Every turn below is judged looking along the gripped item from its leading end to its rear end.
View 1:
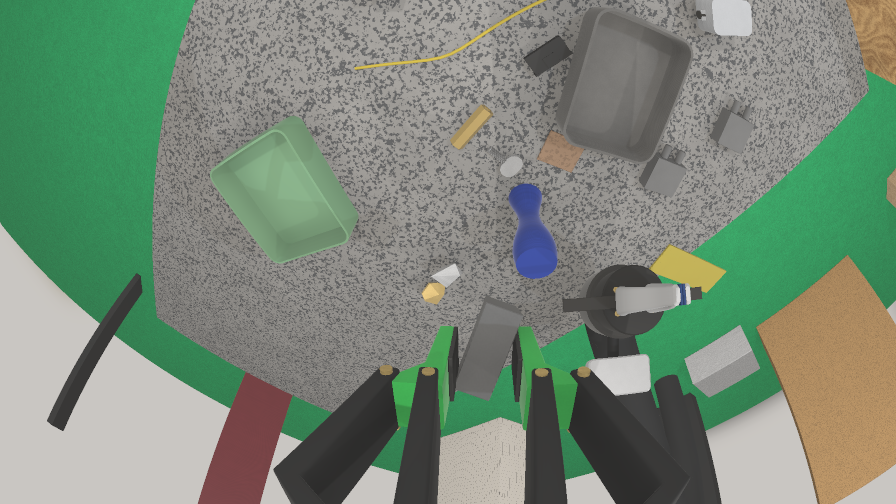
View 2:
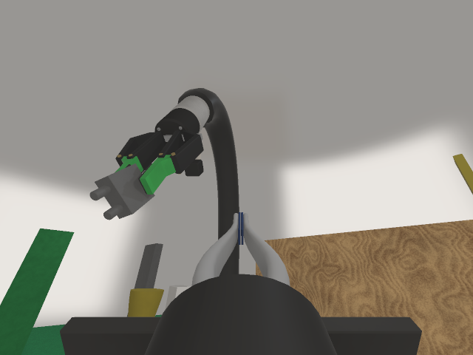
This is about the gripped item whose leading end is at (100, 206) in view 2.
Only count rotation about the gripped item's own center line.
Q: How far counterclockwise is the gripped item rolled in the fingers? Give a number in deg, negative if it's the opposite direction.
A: 19.8
